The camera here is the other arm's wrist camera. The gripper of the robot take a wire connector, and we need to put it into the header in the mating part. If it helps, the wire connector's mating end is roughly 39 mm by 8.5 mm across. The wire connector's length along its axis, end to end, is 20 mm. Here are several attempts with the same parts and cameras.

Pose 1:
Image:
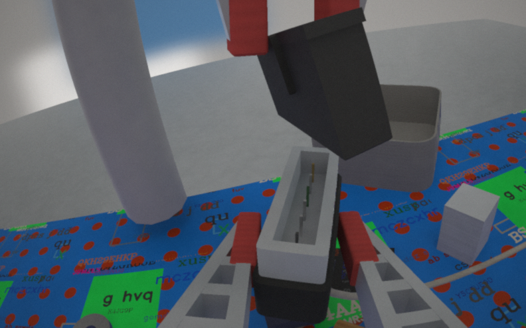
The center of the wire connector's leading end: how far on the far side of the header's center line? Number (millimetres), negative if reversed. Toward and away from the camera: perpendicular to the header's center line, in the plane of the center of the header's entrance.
-7.6
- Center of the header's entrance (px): (306, 188)
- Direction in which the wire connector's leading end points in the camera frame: [0.33, 0.90, 0.28]

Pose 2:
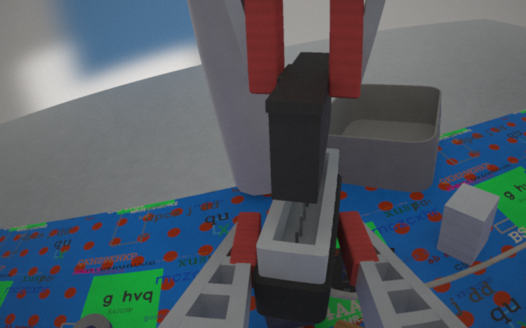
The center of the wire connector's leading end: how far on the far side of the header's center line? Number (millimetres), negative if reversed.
0.0
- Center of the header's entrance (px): (306, 188)
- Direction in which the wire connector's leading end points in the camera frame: [0.03, 0.91, 0.42]

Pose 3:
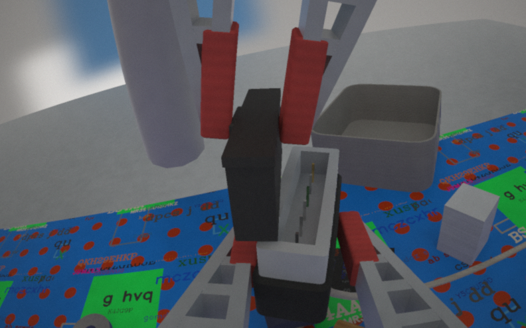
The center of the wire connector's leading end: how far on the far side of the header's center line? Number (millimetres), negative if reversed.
-0.7
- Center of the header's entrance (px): (306, 188)
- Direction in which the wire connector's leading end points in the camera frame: [0.05, 0.92, 0.40]

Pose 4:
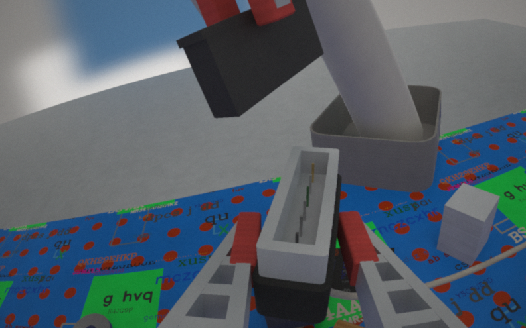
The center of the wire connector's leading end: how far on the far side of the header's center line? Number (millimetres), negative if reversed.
14.0
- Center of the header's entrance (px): (306, 188)
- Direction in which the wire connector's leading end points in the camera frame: [0.35, 0.86, 0.37]

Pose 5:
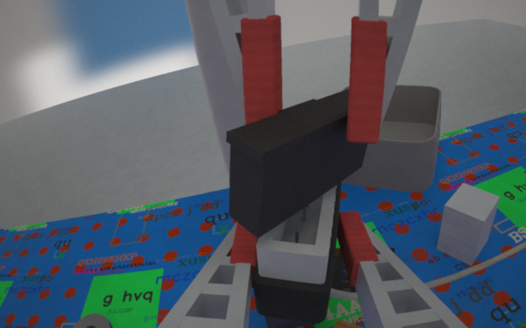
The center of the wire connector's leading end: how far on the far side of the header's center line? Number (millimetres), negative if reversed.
-4.6
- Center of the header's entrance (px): (306, 188)
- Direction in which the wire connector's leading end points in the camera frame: [-0.08, 0.88, 0.46]
